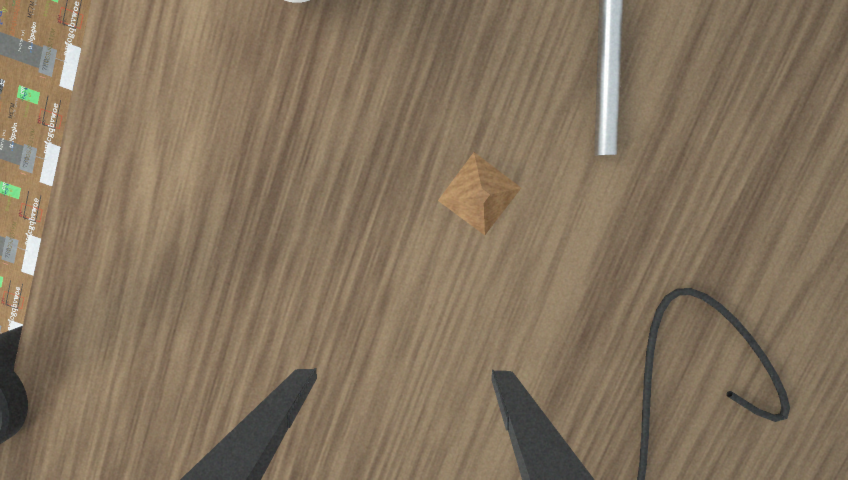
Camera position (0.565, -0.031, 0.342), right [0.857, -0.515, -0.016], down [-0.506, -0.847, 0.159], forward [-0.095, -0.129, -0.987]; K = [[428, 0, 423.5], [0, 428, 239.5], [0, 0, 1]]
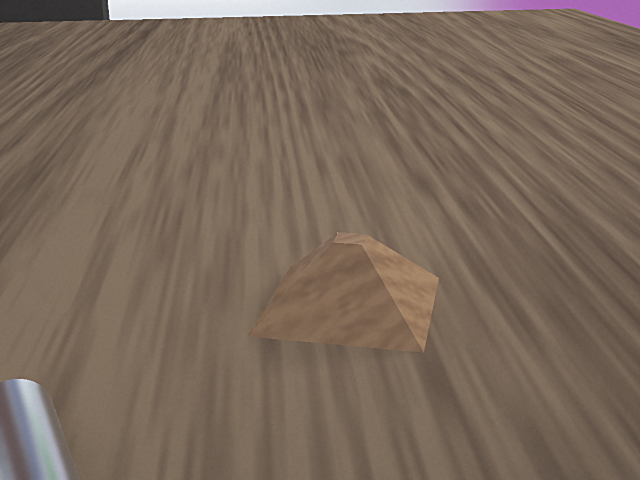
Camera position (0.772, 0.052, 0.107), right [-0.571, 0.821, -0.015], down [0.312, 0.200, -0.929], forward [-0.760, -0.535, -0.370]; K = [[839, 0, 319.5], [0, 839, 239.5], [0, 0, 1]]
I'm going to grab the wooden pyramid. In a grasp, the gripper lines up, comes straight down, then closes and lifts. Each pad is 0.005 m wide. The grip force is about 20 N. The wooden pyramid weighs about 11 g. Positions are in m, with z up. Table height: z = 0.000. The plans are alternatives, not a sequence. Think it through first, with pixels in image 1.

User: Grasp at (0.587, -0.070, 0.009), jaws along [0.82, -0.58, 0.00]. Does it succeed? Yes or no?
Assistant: Open fingertips: (437, 196) and (525, 203)
Their height above the table: 0.009 m
Way in: clear.
The fingers overlap it by 0.011 m from their tips.
They meet a corner or a slope.
That's too steep for friction to hold.
Answer: No

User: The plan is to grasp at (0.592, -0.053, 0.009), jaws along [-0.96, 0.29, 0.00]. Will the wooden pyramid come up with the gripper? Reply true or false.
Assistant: Open fingertips: (433, 188) and (519, 166)
Their height above the table: 0.009 m
Way in: clear.
The fingers overlap it by 0.007 m from their tips.
They meet a corner or a slope.
That's too steep for friction to hold.
Answer: false
